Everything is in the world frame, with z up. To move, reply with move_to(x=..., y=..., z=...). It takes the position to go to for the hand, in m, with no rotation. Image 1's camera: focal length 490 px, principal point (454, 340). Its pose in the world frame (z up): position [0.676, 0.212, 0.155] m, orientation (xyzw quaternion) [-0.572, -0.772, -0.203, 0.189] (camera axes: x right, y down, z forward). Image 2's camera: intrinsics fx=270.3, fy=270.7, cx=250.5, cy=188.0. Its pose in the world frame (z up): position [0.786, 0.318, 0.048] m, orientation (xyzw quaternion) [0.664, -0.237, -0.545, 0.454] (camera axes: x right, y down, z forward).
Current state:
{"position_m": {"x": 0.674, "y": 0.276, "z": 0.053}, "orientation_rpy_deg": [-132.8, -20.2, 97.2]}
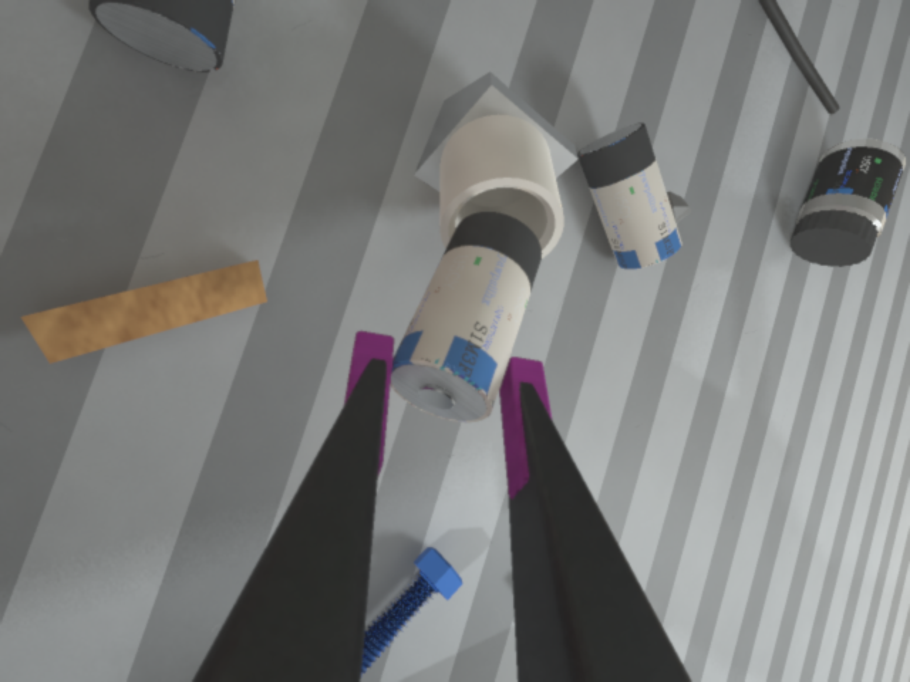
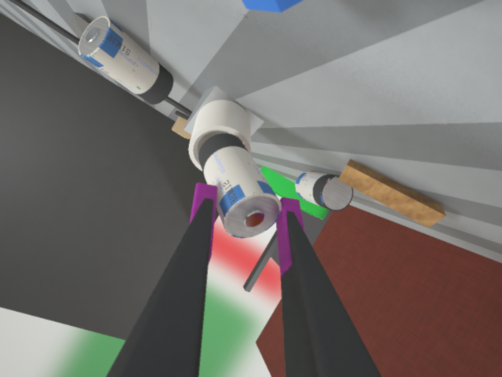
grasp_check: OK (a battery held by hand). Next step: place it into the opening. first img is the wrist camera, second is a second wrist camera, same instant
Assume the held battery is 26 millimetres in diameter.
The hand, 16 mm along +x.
move_to(x=0.690, y=0.276, z=0.053)

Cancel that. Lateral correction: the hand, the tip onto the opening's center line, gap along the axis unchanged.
move_to(x=0.672, y=0.276, z=0.055)

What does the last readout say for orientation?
[-132.8, -20.2, 97.2]
